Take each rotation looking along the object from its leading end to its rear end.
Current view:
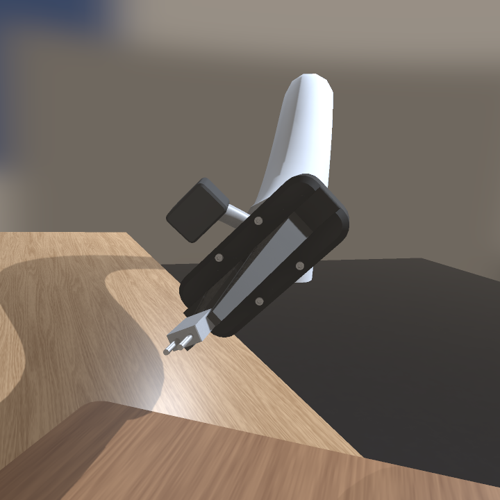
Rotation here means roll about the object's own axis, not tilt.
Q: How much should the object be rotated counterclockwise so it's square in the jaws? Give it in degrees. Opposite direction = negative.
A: 20
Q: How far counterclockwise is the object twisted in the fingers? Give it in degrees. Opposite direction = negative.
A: -20
